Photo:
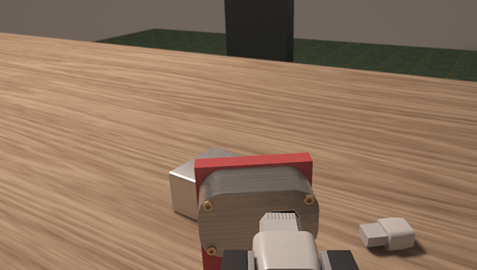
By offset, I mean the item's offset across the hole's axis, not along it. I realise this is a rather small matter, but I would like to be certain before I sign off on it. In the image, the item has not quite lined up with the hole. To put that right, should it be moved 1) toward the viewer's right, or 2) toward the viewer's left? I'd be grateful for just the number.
1
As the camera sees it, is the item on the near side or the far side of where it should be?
the near side
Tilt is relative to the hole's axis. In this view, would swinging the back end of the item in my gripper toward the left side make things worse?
Yes
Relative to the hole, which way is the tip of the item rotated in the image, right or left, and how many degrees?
Right, 3.5 degrees
